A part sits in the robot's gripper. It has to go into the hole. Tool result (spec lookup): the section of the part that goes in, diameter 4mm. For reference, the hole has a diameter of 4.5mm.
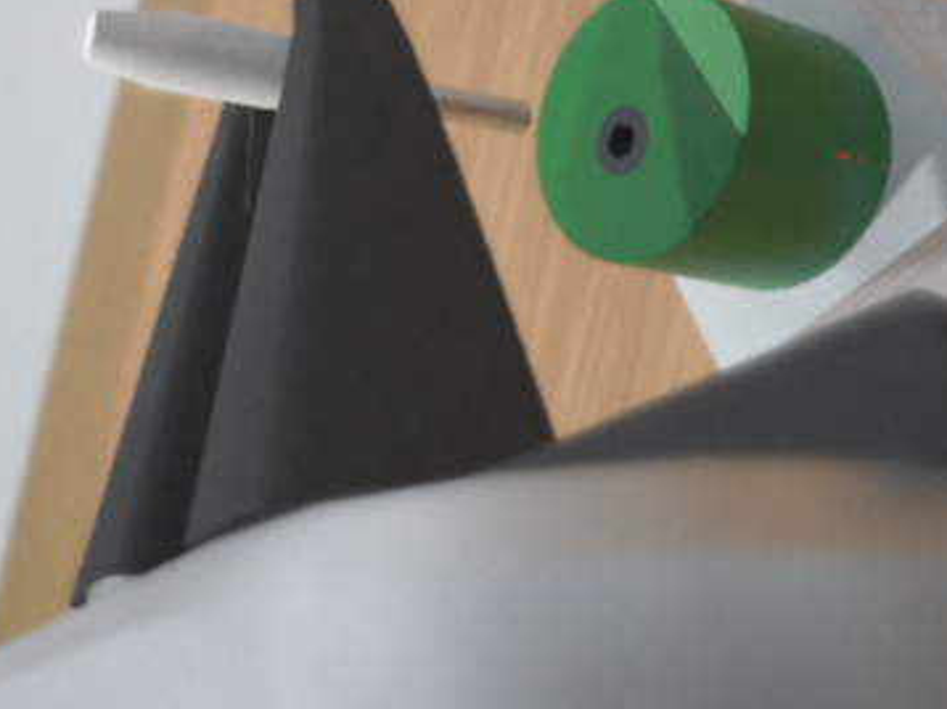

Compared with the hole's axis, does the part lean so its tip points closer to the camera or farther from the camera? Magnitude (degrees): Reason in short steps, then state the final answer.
If it were straight, the part would be seen about 53° from end-on
It's seen about 57° from end-on
Its rear end leans 57 - 53 = 4° farther from the camera, so its tip points closer to the camera
So: closer, 4 deg

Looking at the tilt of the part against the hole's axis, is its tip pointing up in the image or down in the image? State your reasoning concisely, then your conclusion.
Tip at (525, 119)
50 mm back along its center line: (90, 35)
If it were straight, that would be at (102, 10)
The difference has a component of 28.2 px down in the image
At about 10.45 px/mm, that's 28.2 / 10.45 = 2.7 mm
Its rear end leans asin(2.7 / 50) = 3° that way, so its tip points up in the image
So: up

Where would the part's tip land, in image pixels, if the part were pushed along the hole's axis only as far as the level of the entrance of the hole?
(622, 144)
